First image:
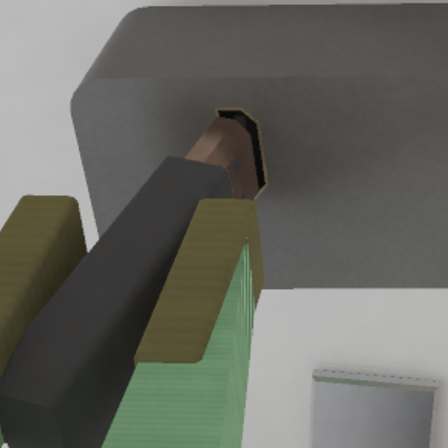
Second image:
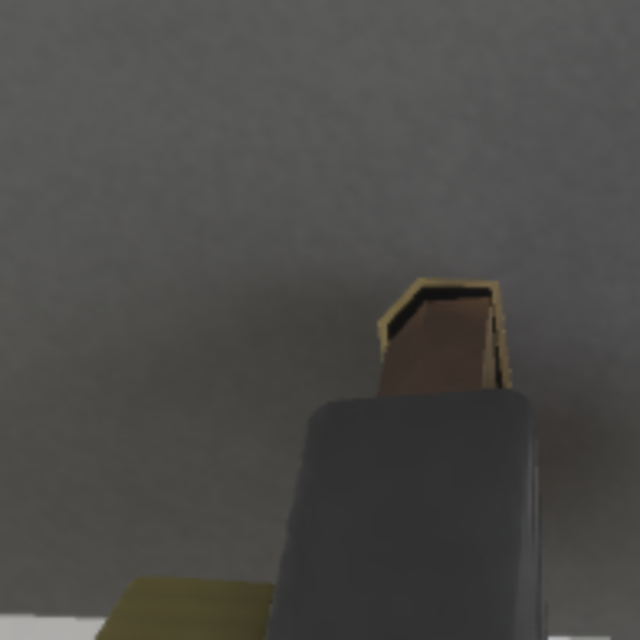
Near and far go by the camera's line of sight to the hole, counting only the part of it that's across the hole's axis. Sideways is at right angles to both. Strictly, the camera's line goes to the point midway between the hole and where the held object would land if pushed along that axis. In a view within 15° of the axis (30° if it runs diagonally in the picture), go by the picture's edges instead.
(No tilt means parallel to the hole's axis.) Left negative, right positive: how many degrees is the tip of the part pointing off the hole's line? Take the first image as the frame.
12°
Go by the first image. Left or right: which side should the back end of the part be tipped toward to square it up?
Right
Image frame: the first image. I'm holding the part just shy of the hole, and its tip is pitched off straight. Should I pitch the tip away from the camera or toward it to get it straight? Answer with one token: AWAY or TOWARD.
AWAY
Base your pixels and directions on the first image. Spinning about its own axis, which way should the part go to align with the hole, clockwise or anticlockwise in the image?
It should go anticlockwise.
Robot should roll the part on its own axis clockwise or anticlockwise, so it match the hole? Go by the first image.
anticlockwise
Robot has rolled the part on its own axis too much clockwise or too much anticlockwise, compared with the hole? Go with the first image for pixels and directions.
clockwise
